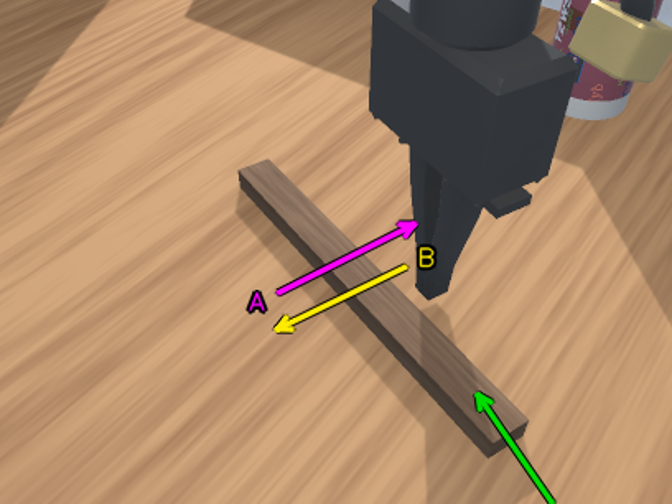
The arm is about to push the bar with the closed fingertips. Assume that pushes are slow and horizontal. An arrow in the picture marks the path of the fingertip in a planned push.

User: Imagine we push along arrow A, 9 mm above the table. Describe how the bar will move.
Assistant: It slides, and turns clockwise by about 30° (seen from above).
